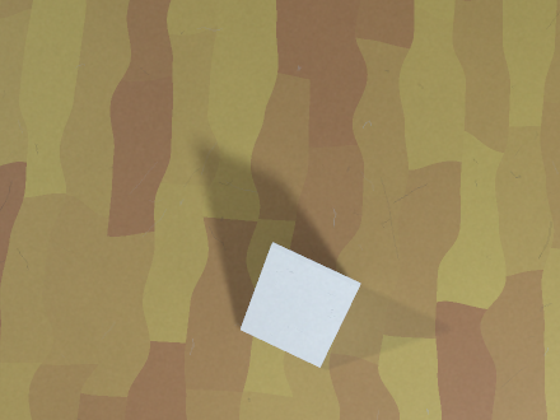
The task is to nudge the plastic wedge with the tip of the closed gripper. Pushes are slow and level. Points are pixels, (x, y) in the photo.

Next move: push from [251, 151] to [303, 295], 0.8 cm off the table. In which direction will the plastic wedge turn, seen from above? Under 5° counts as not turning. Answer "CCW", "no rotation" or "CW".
CCW
